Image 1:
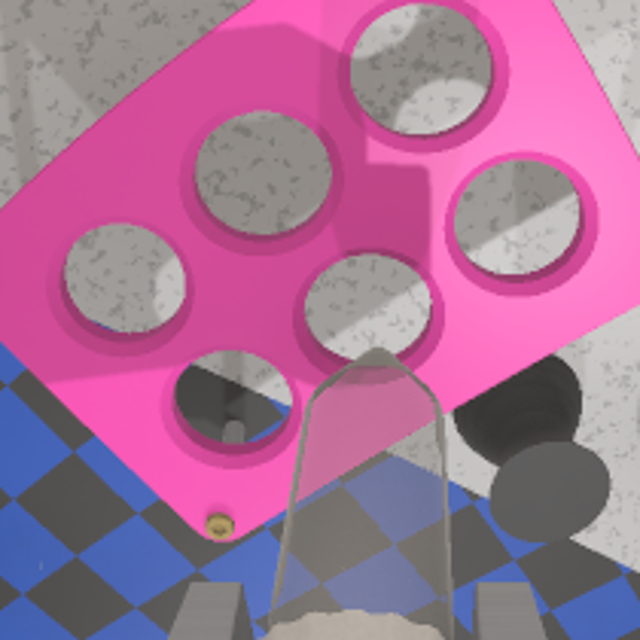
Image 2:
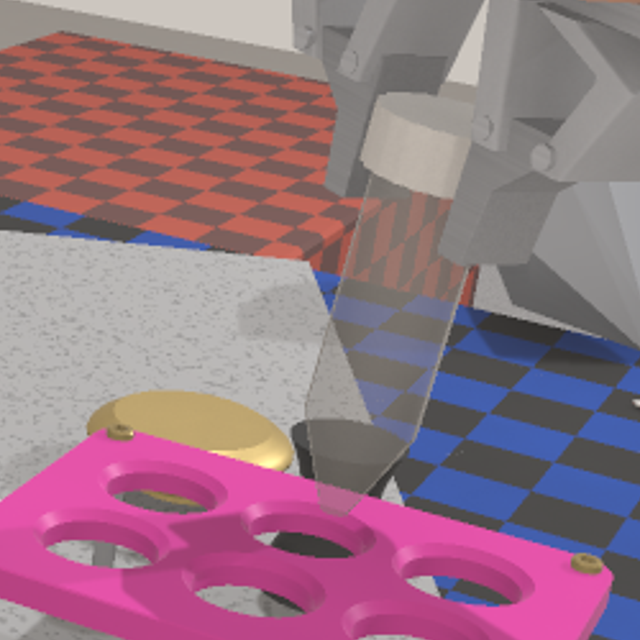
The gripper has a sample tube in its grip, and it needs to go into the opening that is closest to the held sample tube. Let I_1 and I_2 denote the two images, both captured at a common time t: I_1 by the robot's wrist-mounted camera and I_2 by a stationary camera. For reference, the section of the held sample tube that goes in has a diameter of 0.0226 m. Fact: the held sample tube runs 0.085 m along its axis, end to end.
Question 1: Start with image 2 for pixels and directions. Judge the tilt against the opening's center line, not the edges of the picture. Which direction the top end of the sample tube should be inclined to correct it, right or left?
It should be inclined to the left.
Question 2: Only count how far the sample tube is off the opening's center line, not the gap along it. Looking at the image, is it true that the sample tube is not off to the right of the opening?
No
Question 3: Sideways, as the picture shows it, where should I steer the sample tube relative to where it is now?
Further left
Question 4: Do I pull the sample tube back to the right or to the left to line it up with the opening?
left
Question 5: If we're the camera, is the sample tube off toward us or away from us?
away from us
